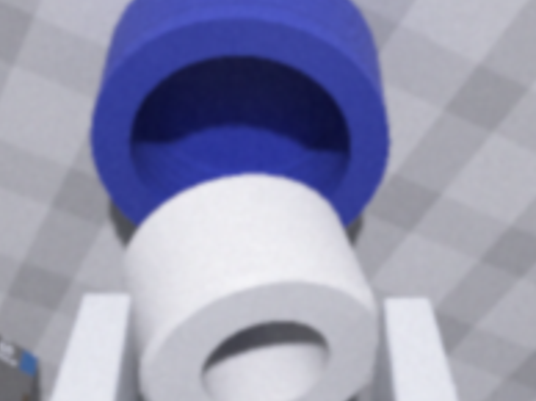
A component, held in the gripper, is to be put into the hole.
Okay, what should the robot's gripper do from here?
Tilt the component's tail end 14° left, pivoting on its leading end. Move the component 8.6 mm to the near side. Then slide it straight in.
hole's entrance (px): (240, 151)
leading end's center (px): (235, 265)
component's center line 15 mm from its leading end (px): (257, 338)
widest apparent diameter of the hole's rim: 222 px
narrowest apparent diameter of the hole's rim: 178 px
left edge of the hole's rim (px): (129, 146)
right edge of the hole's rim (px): (350, 156)
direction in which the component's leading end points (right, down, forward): [-0.24, -0.64, 0.73]
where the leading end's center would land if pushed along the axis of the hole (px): (238, 193)
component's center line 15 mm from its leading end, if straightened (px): (232, 339)
